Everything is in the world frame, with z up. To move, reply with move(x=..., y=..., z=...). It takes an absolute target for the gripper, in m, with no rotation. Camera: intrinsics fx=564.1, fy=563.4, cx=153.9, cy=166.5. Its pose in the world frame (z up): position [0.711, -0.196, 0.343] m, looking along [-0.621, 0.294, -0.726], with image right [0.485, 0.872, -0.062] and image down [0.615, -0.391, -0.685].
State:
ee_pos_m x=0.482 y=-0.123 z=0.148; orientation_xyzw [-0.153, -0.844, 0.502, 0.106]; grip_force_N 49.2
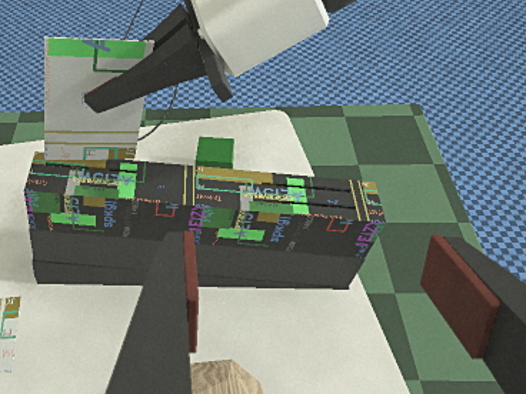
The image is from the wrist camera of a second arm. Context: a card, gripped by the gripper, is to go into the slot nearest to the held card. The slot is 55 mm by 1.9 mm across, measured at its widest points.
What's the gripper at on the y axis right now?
-0.123 m

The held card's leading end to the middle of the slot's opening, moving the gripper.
move(x=0.482, y=-0.124, z=0.141)
